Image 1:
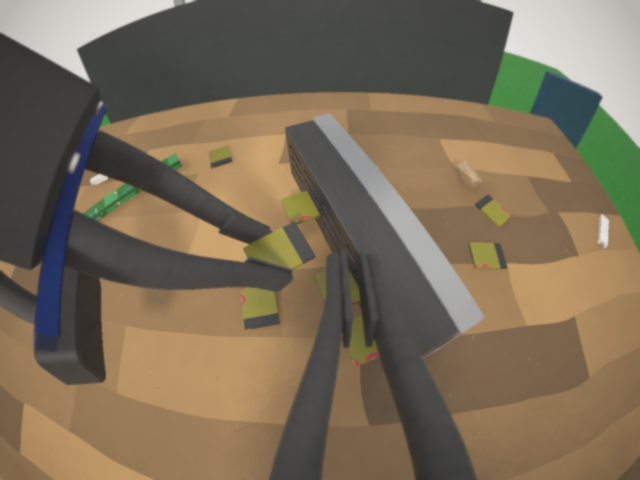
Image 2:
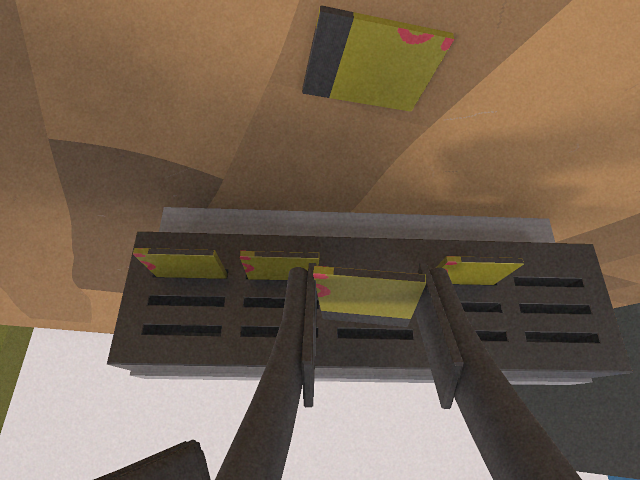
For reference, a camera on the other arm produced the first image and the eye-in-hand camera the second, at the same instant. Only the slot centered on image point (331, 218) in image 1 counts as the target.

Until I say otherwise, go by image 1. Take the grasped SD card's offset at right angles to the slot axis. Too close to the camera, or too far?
Too close.
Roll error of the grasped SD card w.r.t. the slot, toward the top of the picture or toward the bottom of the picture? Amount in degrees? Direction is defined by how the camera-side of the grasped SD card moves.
Down, 6 degrees
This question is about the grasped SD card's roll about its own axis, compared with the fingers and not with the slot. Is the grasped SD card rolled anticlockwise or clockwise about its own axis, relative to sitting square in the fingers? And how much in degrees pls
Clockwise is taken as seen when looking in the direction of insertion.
Clockwise, 6 degrees
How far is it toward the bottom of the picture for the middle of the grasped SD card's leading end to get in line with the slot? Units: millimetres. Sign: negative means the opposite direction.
-5.4
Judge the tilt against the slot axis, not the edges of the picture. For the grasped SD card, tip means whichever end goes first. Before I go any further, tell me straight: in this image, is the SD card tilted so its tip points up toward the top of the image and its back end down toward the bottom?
Yes
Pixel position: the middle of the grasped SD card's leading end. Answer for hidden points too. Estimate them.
(304, 238)
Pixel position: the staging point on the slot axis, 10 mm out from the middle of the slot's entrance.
(314, 224)
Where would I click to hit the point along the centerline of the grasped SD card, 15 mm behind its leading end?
(279, 251)
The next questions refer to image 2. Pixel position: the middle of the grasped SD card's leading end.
(364, 319)
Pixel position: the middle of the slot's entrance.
(375, 333)
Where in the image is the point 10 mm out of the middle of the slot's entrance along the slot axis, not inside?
(381, 327)
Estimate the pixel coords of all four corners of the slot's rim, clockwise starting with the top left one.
(337, 328), (412, 329), (413, 339), (337, 337)
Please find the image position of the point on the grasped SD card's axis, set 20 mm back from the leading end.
(367, 294)
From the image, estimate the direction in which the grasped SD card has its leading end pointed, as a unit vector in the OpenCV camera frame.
[0.07, 0.49, 0.87]
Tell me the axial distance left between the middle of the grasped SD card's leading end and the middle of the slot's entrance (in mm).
18.2 mm
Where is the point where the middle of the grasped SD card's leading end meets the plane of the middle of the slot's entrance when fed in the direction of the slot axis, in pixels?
(356, 332)
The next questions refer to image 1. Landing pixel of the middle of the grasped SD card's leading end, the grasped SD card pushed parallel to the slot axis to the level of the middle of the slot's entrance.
(336, 227)
